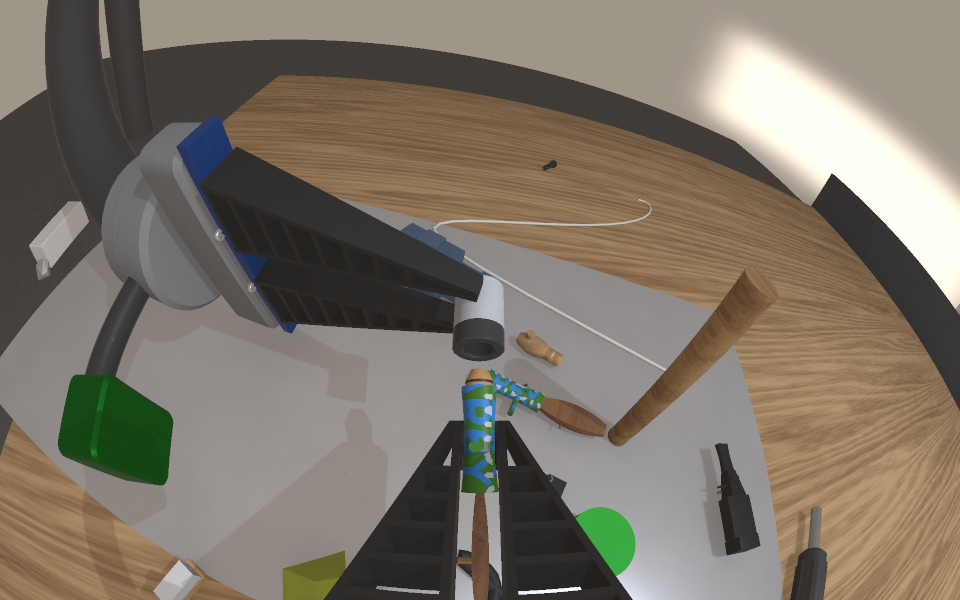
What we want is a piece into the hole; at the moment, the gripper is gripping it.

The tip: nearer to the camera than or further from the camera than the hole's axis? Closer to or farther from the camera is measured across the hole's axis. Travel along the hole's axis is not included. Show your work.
Tip at (479, 370), hole at (478, 350)
Gap along the axis ≈ 3.8 mm
Pushed straight in, it lands at (479, 360)
Its miss has a component of 9.5 px further from the camera
Scale that way ≈ 1.38 px/mm
Offset = 9.5 / 1.38 = 6.9 mm
=> Further

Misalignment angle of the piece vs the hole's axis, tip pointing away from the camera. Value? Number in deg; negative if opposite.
-10
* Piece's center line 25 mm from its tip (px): (479, 446)
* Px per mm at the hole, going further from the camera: 1.4
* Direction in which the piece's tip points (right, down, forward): [-0.01, -0.91, 0.42]
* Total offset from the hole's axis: 6.9 mm
